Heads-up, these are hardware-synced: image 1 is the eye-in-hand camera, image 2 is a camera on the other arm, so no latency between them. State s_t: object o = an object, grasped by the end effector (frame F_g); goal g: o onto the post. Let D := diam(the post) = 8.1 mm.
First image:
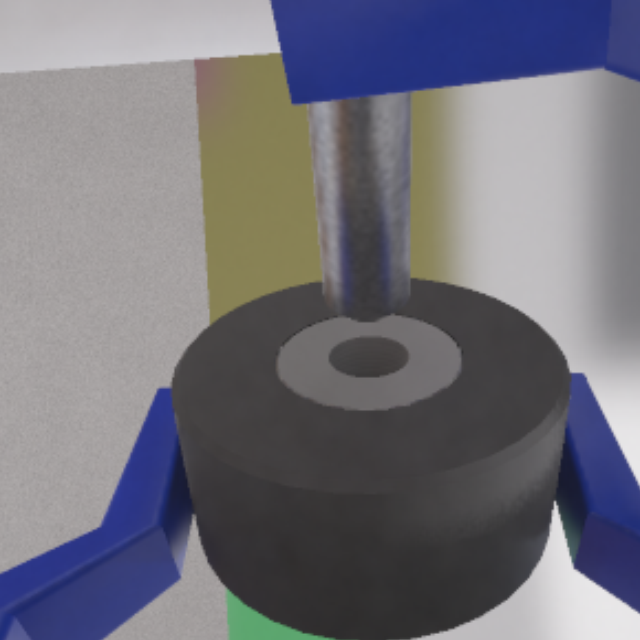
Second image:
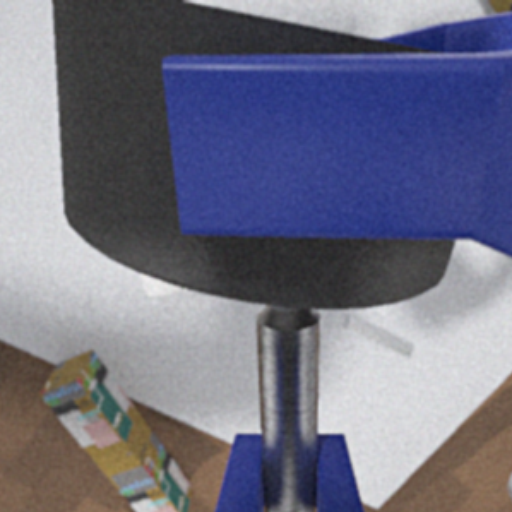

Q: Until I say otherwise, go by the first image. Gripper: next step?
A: Swing the object's rear end 9.9° away from the camera, pivoting on its leading end. Move the object 2.9 mm towards the camera. Then guide it straight on.
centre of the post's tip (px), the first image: [367, 307]
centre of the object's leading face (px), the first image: [368, 356]
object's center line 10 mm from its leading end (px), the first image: [371, 431]
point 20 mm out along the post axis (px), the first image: [373, 447]
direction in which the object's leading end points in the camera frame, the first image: [-0.04, -0.84, -0.54]
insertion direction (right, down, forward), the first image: [-0.05, -0.74, -0.67]
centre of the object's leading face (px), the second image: [261, 232]
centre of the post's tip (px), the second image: [288, 303]
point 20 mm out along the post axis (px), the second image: [286, 121]
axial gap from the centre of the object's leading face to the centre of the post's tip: 8.6 mm
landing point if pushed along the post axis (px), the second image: [264, 303]
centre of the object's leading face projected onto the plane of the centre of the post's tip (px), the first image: [366, 289]
